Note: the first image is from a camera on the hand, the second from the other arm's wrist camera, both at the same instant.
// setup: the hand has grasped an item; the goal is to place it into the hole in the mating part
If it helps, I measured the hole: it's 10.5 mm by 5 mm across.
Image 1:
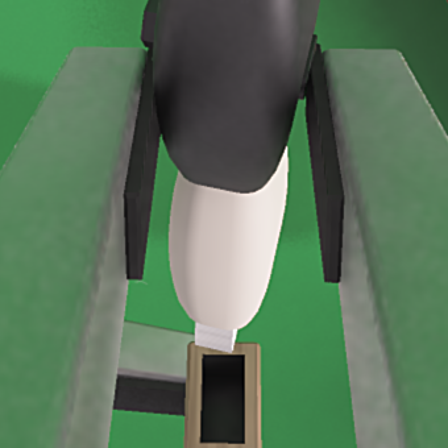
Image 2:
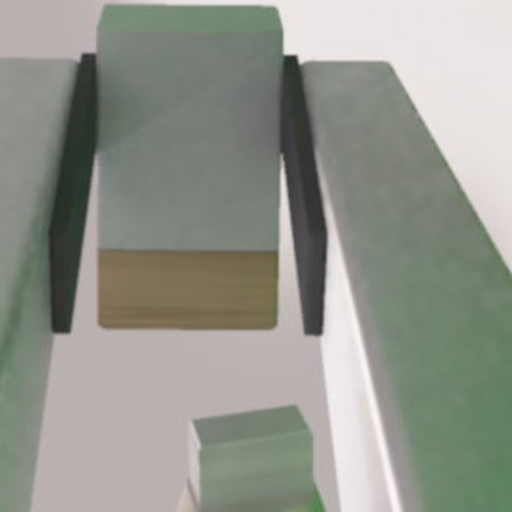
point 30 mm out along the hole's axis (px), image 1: (221, 260)

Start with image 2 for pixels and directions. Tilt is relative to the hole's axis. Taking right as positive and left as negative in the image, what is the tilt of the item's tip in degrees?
-2°

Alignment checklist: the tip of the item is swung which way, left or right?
left

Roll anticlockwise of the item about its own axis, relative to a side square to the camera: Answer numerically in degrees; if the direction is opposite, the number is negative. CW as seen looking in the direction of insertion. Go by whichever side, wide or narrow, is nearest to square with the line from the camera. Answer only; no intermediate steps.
-13

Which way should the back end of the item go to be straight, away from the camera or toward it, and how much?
Toward the camera, 2 degrees.

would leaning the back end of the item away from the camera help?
no
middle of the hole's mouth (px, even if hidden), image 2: (187, 307)

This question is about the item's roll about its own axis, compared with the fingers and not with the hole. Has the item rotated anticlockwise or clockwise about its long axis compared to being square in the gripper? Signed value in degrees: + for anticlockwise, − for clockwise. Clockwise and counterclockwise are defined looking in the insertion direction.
-12
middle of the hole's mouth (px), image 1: (223, 397)
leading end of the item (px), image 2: (249, 424)

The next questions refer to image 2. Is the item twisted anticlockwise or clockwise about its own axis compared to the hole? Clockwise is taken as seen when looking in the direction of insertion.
clockwise

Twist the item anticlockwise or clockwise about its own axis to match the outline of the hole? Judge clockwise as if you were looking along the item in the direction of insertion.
anticlockwise
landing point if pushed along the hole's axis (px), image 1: (222, 355)
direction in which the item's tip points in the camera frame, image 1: [-0.02, 0.73, 0.68]
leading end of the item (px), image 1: (222, 312)
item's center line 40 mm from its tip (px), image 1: (237, 70)
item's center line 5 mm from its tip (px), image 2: (251, 479)
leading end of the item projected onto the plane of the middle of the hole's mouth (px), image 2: (251, 308)
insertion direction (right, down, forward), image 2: [0.01, -0.98, -0.19]

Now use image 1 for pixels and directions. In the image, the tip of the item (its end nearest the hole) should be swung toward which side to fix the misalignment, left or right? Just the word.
right

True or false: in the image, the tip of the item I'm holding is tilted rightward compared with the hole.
False
